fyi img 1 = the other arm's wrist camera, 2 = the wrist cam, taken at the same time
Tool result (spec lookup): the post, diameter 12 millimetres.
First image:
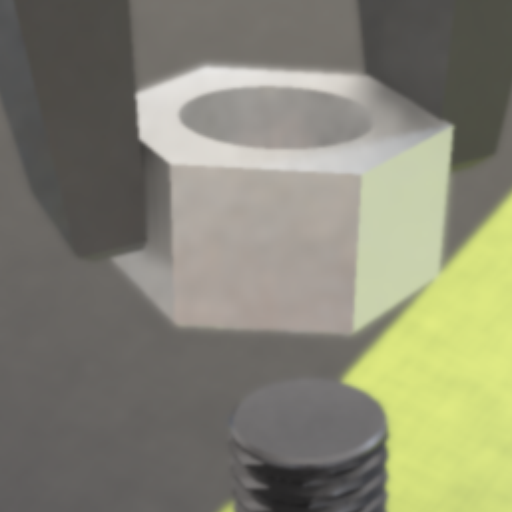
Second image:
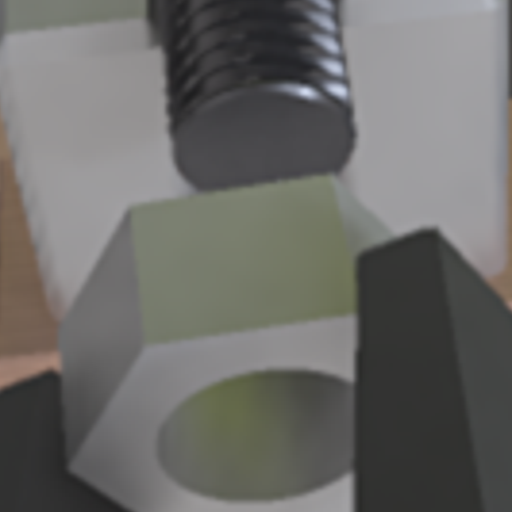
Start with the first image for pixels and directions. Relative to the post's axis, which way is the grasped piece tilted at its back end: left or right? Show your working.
Leading end at (274, 270)
10 mm back along its center line: (277, 119)
If it were straight, that would be at (268, 122)
The difference has a component of 8.6 px right
At about 15.88 px/mm, that's 8.6 / 15.88 = 0.5 mm
Its back end leans asin(0.5 / 10) = 3° that way, so its leading end points left
So: right
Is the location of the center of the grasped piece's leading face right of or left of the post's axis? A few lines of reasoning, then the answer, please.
Leading end at (274, 270), post at (308, 416)
Gap along the axis ≈ 11.2 mm
Pushed straight on, it lands at (279, 415)
Its miss has a component of 28.5 px left
Scale that way ≈ 13.8 px/mm
Offset = 28.5 / 13.8 = 2.1 mm
So: left
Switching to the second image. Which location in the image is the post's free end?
(264, 150)
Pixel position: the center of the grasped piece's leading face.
(245, 296)
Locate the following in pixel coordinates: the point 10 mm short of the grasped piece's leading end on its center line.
(268, 435)
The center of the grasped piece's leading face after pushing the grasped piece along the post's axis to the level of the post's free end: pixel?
(230, 152)
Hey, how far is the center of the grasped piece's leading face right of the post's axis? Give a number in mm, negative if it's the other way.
-2.1
